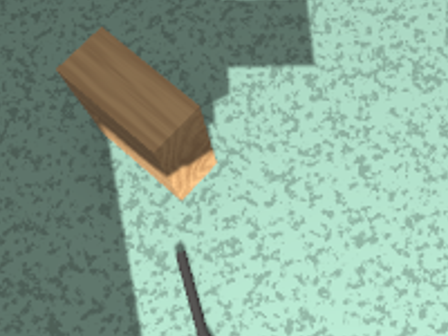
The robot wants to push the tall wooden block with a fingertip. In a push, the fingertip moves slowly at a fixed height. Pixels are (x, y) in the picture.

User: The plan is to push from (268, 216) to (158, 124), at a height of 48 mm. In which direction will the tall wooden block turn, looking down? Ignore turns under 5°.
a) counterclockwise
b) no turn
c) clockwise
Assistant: b
